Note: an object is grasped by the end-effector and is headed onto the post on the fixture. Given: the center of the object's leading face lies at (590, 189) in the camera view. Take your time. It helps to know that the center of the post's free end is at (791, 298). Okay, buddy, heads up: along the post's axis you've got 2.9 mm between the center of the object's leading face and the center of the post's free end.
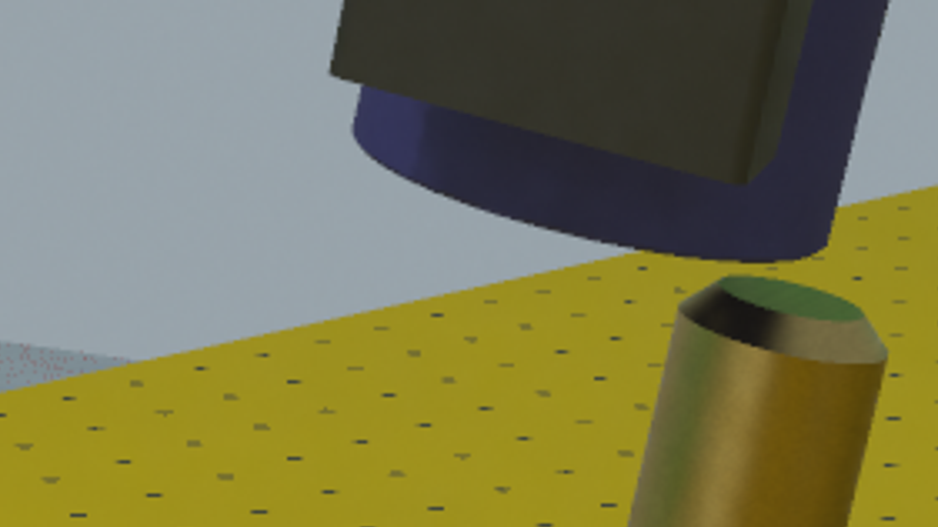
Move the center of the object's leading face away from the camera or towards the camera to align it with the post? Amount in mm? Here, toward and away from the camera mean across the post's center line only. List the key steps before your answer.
Leading end at (590, 189), post at (791, 298)
Gap along the axis ≈ 2.9 mm
Pushed straight on, it lands at (577, 246)
Its miss has a component of 2.1 px away from the camera
Scale that way ≈ 4.4 px/mm
Offset = 2.1 / 4.4 = 0.5 mm
Answer: 0.5 mm towards
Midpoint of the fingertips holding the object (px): (623, 65)
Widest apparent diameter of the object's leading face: 487 px
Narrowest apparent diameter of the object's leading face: 97 px
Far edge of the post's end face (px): (793, 282)
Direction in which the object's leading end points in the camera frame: [-0.24, 0.94, 0.22]
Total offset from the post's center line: 10.5 mm
